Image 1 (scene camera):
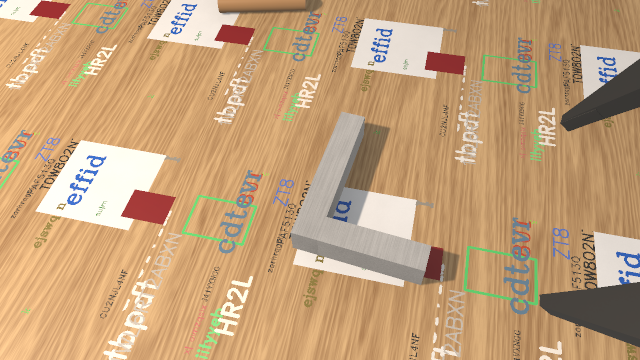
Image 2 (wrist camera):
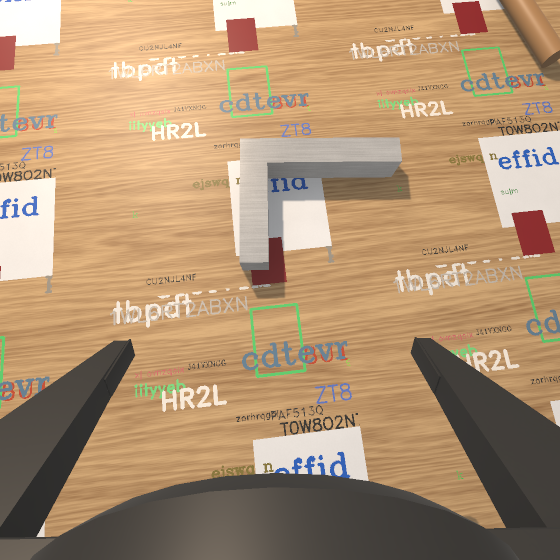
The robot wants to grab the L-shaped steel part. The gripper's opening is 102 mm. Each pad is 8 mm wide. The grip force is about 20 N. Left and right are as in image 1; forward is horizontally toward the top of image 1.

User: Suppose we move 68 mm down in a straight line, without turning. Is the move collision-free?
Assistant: Yes
